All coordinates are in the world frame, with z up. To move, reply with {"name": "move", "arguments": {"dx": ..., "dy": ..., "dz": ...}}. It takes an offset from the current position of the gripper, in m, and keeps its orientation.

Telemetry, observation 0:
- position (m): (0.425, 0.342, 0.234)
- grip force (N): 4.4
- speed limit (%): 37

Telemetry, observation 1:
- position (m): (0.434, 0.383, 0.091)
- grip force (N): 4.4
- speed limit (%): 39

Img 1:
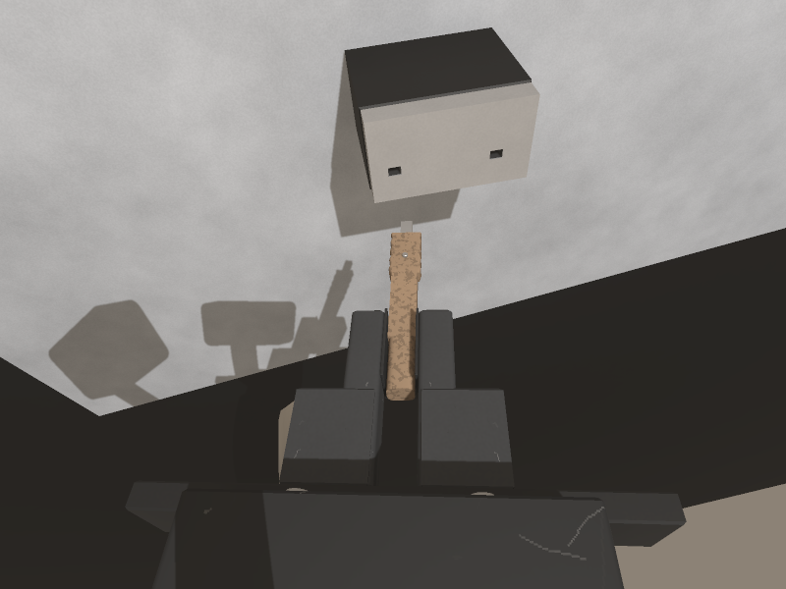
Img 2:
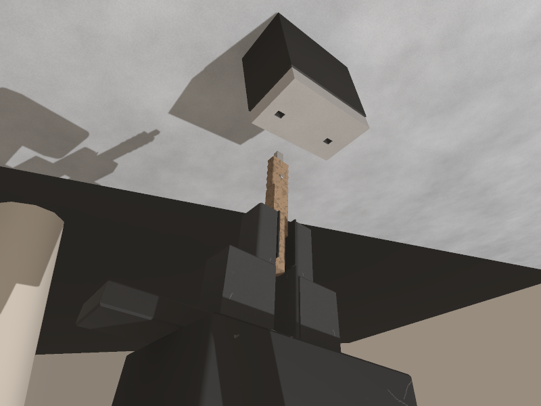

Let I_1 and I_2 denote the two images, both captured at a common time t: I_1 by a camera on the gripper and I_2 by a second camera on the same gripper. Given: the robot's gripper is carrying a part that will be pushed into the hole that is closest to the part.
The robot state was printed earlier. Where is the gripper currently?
(0.434, 0.383, 0.091)
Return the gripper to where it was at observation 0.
{"name": "move", "arguments": {"dx": -0.009, "dy": -0.041, "dz": 0.143}}
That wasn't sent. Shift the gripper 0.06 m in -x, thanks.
{"name": "move", "arguments": {"dx": -0.060, "dy": 0.000, "dz": 0.000}}
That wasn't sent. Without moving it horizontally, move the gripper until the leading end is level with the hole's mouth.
{"name": "move", "arguments": {"dx": 0.000, "dy": 0.000, "dz": -0.023}}
